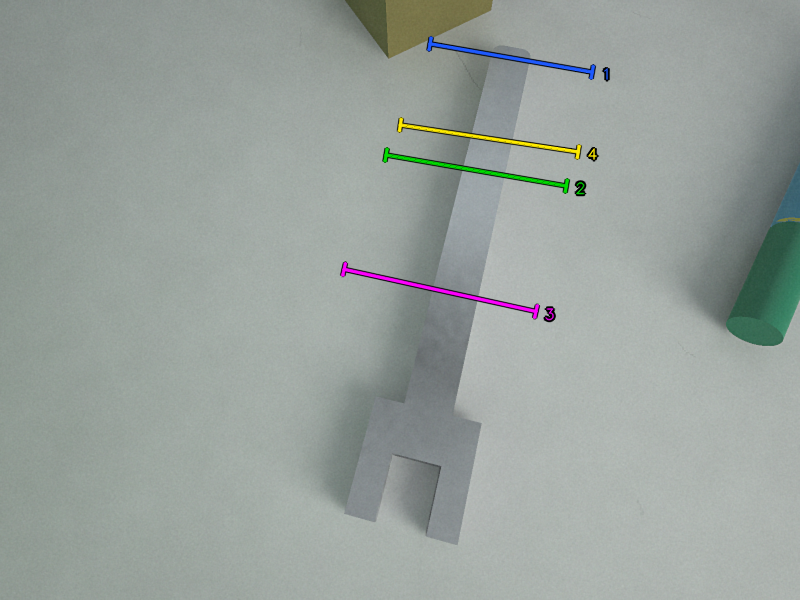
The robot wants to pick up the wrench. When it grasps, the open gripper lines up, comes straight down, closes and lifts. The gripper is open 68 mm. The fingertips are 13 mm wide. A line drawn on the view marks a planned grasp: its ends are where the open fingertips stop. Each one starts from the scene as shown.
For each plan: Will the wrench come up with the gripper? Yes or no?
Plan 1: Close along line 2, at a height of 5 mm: Yes
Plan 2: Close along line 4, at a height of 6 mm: Yes
